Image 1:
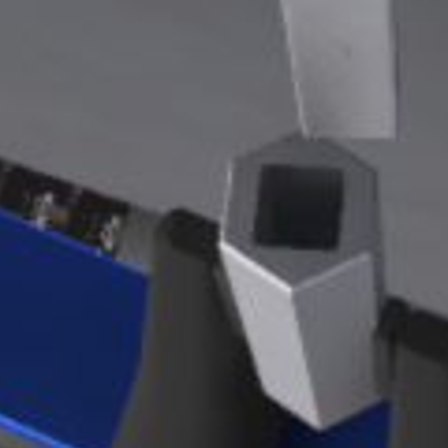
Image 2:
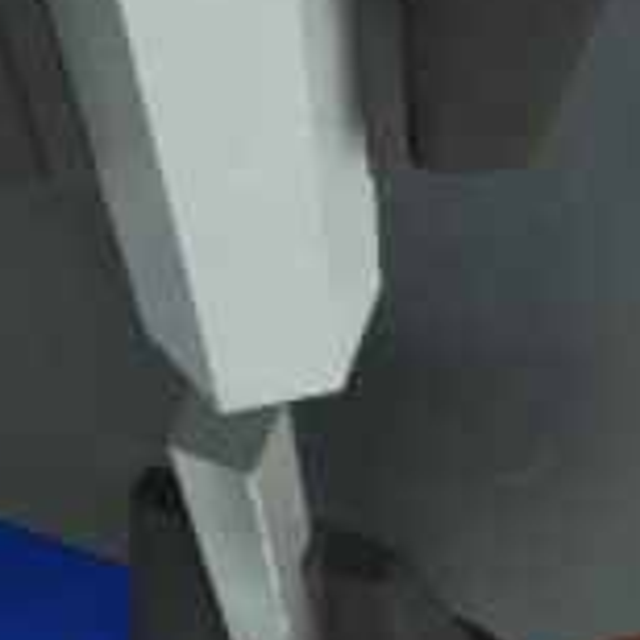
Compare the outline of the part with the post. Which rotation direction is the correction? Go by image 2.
Clockwise

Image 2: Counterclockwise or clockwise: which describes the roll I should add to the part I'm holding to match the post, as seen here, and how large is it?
Clockwise, 3.1°.

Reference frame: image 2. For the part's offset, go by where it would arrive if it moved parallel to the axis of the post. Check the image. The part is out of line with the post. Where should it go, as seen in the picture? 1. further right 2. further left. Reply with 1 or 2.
2

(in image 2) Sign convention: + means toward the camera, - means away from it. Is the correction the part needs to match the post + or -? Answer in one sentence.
The correction is -.
